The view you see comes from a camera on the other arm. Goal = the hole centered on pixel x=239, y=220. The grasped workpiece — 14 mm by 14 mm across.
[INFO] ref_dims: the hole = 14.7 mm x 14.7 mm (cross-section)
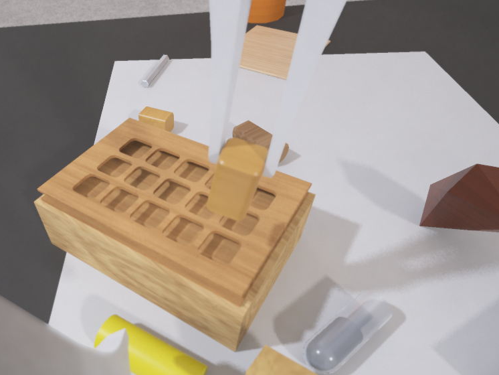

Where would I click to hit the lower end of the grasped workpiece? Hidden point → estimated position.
(228, 203)

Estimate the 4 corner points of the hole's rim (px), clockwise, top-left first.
(232, 203), (262, 216), (247, 238), (216, 224)

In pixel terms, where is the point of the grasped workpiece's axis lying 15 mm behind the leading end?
(238, 173)

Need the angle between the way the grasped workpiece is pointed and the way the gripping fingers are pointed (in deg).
12

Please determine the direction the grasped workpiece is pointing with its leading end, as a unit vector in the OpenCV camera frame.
[-0.08, 0.60, 0.79]

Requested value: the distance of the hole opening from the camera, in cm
16.5 cm

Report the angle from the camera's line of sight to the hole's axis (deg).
43

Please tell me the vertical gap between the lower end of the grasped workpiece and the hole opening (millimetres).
26.7

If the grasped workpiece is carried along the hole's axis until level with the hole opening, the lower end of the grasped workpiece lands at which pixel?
(223, 249)

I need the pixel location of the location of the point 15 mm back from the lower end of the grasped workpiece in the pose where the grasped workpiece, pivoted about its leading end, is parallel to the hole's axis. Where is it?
(232, 170)

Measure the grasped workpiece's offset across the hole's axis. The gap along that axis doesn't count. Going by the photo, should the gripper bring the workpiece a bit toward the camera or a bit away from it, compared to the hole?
A bit away from the camera, 17.4 mm.

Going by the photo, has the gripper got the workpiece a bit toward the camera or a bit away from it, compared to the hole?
A bit toward the camera, 17.4 mm.

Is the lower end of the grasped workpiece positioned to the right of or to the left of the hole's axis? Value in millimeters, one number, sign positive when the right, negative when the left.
-5.0

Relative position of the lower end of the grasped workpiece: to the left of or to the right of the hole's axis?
Left

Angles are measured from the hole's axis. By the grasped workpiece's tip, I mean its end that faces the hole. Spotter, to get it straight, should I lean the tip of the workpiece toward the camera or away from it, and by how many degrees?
Toward the camera, 3°

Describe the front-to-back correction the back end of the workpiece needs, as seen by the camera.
Leaning away from the camera

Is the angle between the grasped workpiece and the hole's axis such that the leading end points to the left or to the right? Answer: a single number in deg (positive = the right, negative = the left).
-8

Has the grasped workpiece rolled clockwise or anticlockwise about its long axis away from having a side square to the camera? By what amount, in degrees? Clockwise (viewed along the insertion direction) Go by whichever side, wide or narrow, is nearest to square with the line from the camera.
3 degrees clockwise

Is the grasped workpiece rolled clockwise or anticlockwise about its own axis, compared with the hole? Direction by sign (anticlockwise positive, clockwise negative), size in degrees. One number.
12

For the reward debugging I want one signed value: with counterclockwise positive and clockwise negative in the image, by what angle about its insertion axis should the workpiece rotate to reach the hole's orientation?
-12°
